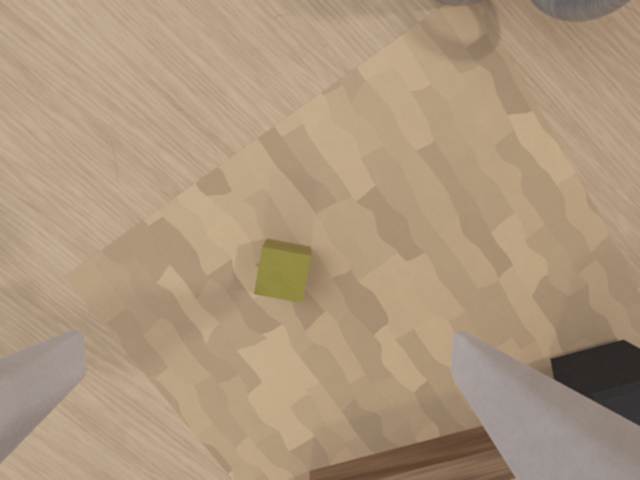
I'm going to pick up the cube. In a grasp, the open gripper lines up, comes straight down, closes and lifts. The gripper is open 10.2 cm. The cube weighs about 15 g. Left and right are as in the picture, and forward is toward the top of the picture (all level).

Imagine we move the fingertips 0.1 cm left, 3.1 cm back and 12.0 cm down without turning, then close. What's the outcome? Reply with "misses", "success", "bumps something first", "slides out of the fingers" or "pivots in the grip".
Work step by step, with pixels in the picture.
Open fingertips: (197, 312) and (377, 313)
Their height above the table: 0.9 cm
Way in: clear.
Between the pads: nothing. They close 0.4 cm to the side of it.
Answer: misses
